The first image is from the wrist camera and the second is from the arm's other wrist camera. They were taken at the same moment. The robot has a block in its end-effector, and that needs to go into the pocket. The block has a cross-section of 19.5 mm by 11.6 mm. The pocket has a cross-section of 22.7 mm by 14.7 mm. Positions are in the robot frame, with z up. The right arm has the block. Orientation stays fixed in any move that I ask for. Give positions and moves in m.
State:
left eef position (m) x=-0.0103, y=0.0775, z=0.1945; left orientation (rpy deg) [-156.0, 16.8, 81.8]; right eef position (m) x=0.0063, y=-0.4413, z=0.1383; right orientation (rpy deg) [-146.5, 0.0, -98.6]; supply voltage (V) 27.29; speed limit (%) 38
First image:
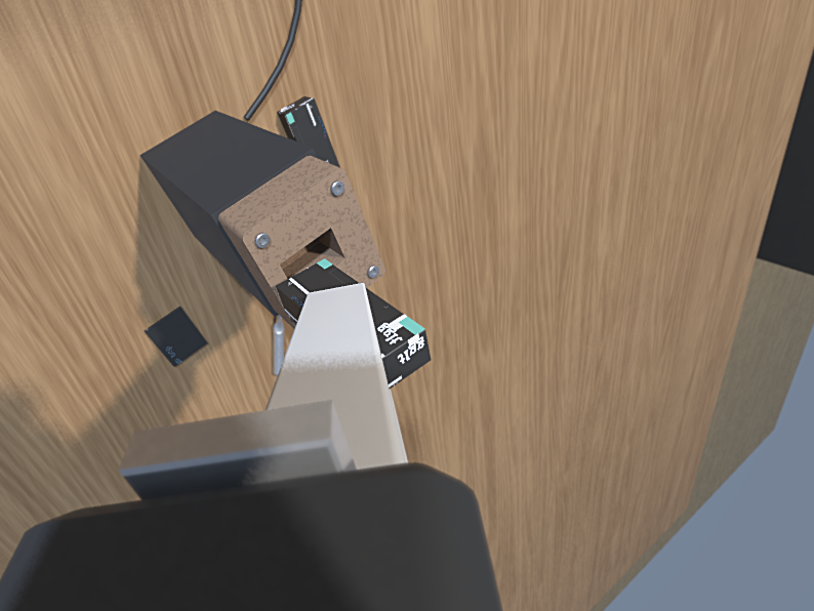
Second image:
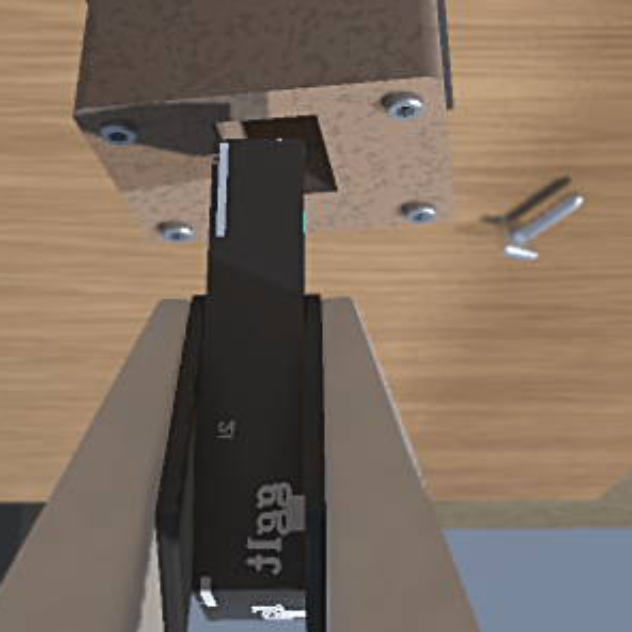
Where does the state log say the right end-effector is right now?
x=0.0063, y=-0.4413, z=0.1383
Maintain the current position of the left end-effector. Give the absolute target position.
x=-0.0103, y=0.0775, z=0.1945
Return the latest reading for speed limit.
38%
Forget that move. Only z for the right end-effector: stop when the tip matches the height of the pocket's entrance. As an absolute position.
x=0.0063, y=-0.4413, z=0.1309
